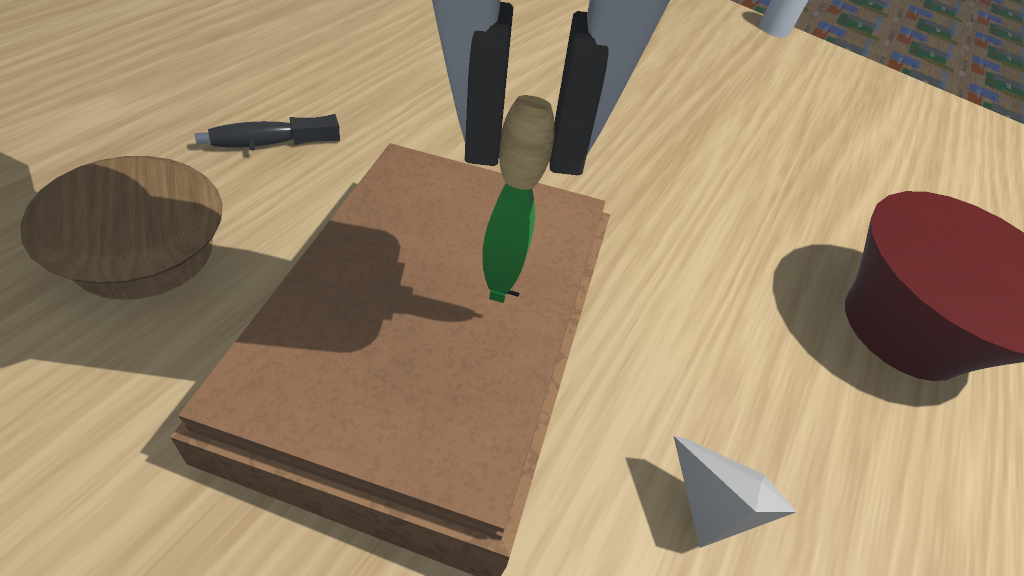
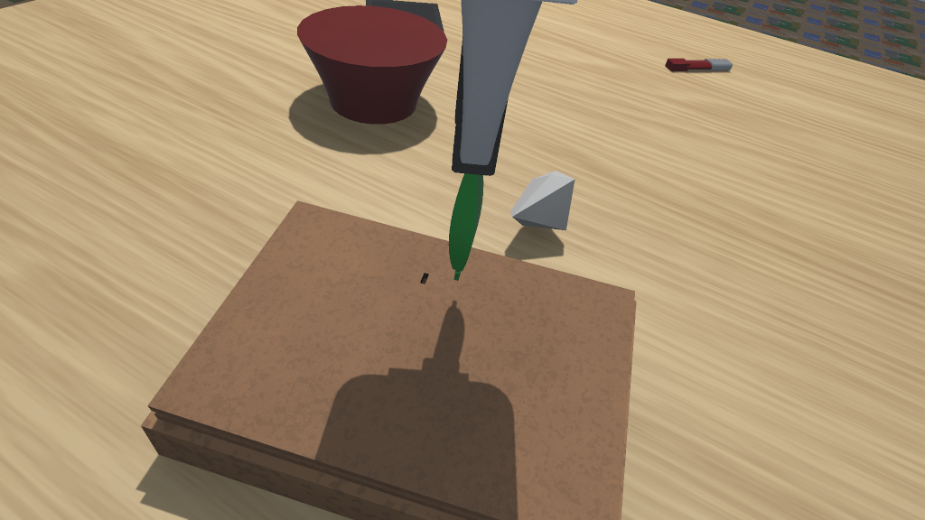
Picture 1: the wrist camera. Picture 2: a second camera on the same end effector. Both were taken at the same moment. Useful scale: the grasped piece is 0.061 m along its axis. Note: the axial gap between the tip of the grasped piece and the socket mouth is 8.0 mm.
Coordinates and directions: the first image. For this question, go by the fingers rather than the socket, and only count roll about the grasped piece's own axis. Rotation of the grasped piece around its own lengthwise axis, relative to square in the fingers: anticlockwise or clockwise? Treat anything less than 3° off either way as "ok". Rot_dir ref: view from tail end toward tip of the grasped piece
Clockwise

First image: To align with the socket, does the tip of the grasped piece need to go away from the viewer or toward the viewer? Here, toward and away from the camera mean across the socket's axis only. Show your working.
The first image: tip at [496, 299], socket at [511, 292]
The second image: tip at [457, 275], socket at [424, 278]
Let g be the gap along the axis, d the offset away from the first image's camera, and s the offset to the right in the first image
s ≈ -4.0 mm
In the first image it looks -2.4 mm out along the axis: 0.66 g + 0.75 d + 0.01 s = -2.4
In the second image it looks 9.8 mm across the axis (right is positive): -1.0 d + 0.06 s = 9.8
Solving: g = 7.8 mm, d = -10.0 mm
So: Away

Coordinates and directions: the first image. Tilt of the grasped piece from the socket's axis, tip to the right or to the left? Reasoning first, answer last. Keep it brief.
Tip at [496, 299]
50 mm back along its center line: [525, 147]
If it were straight, that would be at [515, 145]
The difference has a component of 10.5 px to the right
At about 4.79 px/mm, that's 10.5 / 4.79 = 2.2 mm
Its tail end leans asin(2.2 / 50) = 3° that way, so its tip points to the left
So: Left

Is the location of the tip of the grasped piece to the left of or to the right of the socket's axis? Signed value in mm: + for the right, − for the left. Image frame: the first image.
-4.0

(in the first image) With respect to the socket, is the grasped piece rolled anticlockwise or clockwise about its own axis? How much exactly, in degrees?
3° anticlockwise
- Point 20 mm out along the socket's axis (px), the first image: [519, 244]
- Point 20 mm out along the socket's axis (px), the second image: [427, 234]
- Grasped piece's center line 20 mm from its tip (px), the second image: [464, 226]
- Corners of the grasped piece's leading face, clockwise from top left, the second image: [456, 270], [461, 271], [458, 281], [453, 280]
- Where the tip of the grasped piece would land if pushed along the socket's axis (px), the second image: [455, 291]
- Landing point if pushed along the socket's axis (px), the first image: [494, 317]

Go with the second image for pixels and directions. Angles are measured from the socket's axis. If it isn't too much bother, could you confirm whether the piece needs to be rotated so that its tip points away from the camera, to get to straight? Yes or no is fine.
Yes

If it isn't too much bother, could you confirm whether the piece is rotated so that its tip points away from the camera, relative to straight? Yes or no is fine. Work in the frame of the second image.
No
